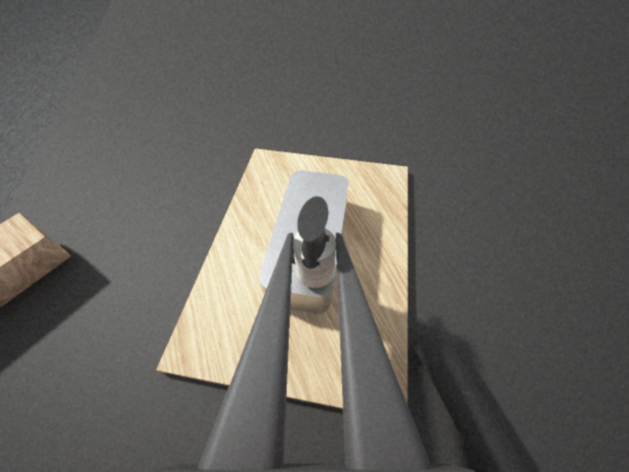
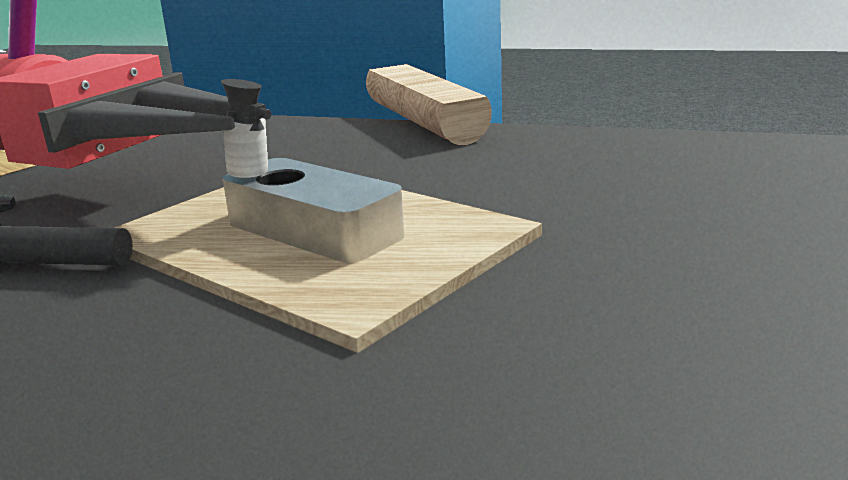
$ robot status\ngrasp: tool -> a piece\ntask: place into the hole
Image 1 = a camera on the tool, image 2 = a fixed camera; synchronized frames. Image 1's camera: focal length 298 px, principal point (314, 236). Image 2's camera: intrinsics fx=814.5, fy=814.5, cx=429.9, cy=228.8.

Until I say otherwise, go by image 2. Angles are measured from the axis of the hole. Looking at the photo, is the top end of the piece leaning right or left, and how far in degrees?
Right, 4°
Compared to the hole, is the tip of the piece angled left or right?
Left.
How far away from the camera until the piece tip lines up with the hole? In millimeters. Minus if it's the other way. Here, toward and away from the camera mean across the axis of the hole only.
-7
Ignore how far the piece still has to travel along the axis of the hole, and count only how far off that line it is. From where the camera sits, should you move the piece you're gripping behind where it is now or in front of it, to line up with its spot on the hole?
In front
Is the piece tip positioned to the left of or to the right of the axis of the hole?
Left
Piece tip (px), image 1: (315, 272)
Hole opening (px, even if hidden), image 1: (306, 249)
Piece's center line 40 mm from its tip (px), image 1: (313, 226)
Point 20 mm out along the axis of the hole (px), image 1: (305, 229)
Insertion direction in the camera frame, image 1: [0.00, 0.57, 0.82]
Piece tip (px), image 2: (247, 171)
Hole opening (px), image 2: (280, 177)
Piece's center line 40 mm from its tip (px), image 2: (242, 95)
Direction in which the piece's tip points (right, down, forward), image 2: [-0.02, 0.92, 0.39]
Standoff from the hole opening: 3 mm
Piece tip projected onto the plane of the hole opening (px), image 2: (248, 176)
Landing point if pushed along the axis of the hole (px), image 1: (315, 274)
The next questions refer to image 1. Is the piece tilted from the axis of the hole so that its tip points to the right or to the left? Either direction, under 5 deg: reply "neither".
neither
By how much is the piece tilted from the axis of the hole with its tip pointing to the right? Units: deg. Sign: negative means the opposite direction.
2
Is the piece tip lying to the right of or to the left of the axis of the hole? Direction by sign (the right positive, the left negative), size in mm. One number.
5
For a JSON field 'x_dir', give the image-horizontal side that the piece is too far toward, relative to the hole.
right
